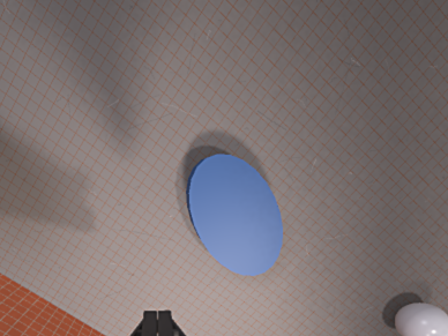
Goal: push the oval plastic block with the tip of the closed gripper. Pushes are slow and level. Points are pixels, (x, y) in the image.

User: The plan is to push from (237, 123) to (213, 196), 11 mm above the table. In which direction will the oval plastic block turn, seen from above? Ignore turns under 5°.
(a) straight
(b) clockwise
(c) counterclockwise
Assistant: c

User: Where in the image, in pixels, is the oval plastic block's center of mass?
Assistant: (233, 217)

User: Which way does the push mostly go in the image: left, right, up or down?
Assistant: down
